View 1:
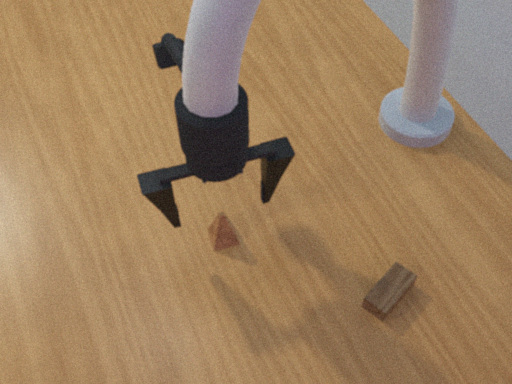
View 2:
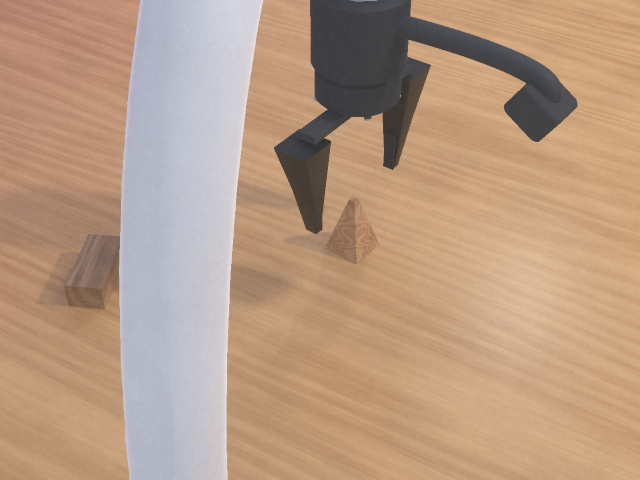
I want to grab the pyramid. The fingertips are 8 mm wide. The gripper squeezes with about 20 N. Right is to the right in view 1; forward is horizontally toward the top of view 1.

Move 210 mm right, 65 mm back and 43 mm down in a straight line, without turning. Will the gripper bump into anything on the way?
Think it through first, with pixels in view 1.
Path of the gripper's tip: (221, 212) to (427, 288)
Height above the table: 46 mm to 2 mm
After 201 mm, a finger hits the block at (370, 291).
Answer: Yes.
